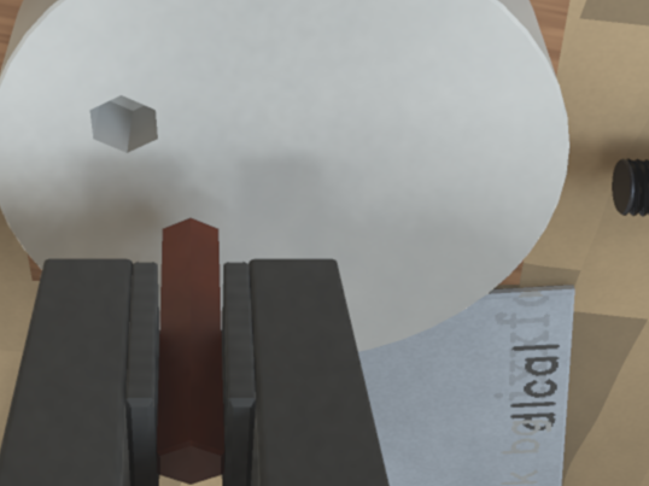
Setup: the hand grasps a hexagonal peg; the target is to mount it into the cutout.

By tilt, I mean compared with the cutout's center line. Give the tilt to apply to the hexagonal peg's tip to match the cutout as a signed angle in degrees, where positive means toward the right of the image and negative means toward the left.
+2.9°

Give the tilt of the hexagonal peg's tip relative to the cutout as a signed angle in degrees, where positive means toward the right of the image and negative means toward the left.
-2.9°

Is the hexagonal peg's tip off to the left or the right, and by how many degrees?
The left, 2.9°

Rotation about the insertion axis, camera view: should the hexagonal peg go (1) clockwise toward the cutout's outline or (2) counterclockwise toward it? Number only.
2

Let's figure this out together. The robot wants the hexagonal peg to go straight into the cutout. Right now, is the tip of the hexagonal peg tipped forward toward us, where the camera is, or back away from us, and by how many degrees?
Forward toward us, 1.8 degrees.

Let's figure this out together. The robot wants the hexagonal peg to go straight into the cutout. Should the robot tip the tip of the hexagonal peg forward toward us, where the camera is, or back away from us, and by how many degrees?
Back away from us, 1.8 degrees.

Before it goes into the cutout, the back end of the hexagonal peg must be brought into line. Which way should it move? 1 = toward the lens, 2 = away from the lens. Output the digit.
1

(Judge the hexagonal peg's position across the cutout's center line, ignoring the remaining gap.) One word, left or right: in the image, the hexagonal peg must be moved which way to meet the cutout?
left

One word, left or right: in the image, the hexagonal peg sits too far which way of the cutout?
right

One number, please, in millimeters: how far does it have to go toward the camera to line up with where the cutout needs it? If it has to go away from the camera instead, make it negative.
+10 mm
